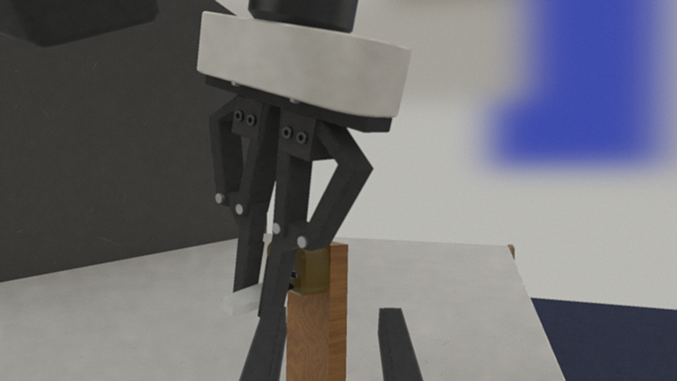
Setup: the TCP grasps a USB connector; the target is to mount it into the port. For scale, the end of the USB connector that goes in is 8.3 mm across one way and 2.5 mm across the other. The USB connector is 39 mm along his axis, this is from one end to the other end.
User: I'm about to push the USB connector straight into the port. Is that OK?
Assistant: Not yet. Tilt the USB connector's rear end 10.8 degrees up in the image and 17.3 degrees farther from the camera, pivoting on its tip. Turn it 18.9 degrees counterclockwise, as seen from its rear end. Shift the USB connector 5 mm up in the image and 2 mm closer to the camera. Then push it straight in.
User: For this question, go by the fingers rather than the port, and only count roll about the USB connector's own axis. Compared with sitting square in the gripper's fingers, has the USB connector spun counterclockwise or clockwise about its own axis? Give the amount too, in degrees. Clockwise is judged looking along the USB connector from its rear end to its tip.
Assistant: Unclear from this view: probably between 23.0 degrees clockwise and 6.0 degrees counterclockwise. A closer look or another angle would help.
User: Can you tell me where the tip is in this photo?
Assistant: (288, 284)
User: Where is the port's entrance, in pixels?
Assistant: (292, 274)
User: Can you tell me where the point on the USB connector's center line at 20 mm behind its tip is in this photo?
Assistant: (258, 295)
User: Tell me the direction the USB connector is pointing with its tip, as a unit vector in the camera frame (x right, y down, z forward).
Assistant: [0.61, -0.11, 0.78]
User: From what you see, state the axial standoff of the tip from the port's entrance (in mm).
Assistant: 2
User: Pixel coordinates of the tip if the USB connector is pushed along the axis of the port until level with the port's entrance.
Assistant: (291, 283)
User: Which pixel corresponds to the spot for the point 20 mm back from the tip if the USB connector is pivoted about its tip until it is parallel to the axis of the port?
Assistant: (251, 288)
